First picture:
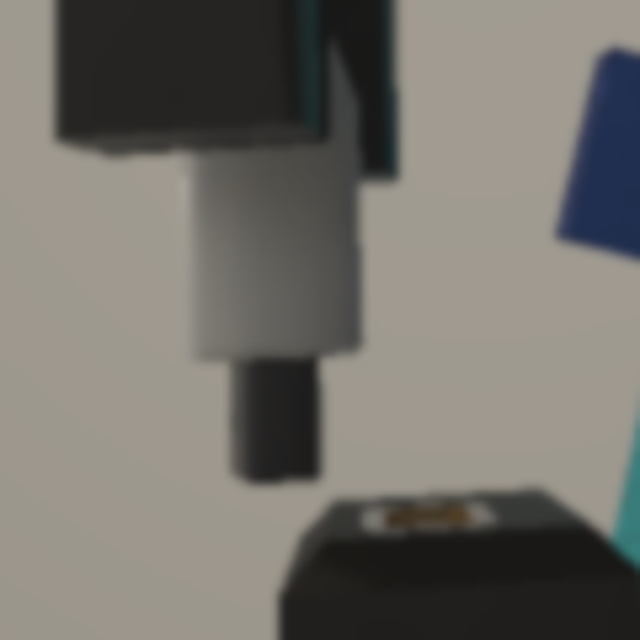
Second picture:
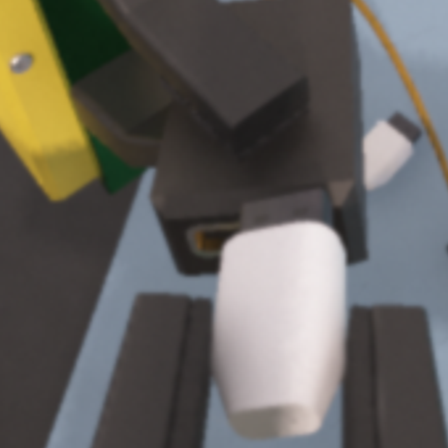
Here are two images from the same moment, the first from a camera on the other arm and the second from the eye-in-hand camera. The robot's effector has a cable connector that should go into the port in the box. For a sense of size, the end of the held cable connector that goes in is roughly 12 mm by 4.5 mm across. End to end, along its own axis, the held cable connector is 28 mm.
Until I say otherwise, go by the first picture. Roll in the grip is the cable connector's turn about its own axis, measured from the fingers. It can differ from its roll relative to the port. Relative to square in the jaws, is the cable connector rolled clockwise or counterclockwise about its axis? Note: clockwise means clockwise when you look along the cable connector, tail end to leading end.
Counterclockwise
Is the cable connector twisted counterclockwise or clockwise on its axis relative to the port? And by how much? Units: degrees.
Counterclockwise, 10°
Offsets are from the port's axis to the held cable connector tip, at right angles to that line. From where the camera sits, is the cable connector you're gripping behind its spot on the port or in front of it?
Behind
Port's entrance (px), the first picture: (426, 516)
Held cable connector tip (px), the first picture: (274, 478)
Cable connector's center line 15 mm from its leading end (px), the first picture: (270, 225)
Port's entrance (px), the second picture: (237, 238)
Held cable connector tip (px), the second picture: (286, 205)
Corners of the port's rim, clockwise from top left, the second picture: (192, 231), (277, 224), (282, 246), (199, 252)
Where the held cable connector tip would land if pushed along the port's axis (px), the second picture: (287, 193)
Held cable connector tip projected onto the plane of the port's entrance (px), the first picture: (274, 512)
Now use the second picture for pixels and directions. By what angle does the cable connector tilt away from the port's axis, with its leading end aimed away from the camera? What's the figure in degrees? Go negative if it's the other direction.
0
